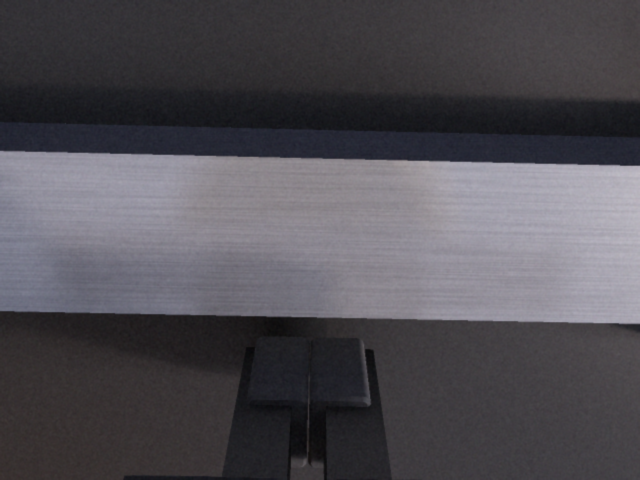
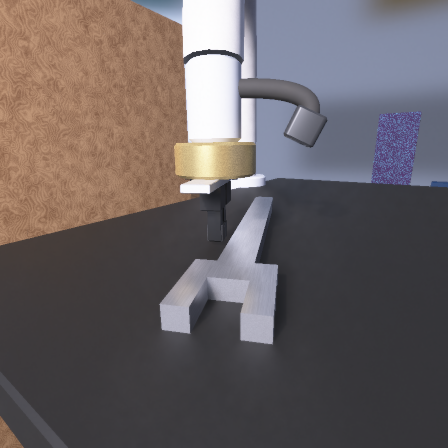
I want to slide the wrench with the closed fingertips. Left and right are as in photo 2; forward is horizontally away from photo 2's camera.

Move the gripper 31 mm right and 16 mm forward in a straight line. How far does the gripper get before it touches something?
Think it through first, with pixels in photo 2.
Path of the gripper's tip: (217, 238) to (249, 232)
Height above the table: 5 mm to 5 mm
After 13 mm, a finger hits the wrench at (239, 224).
Answer: About 13 mm
